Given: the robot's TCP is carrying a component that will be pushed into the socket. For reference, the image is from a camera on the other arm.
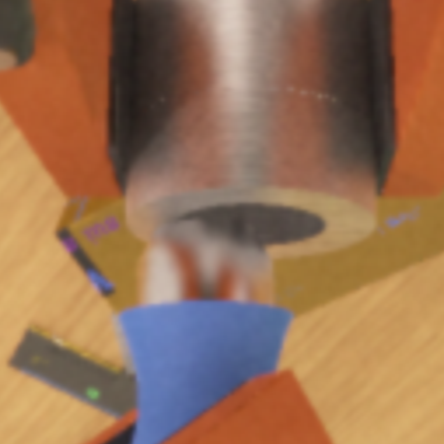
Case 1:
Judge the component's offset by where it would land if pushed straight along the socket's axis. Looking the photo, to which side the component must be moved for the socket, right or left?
Right
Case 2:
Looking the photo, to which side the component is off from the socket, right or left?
Left
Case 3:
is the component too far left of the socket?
yes
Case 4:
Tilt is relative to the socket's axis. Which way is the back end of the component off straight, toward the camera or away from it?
Away from the camera, by 2°.
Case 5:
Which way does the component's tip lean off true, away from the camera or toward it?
Toward
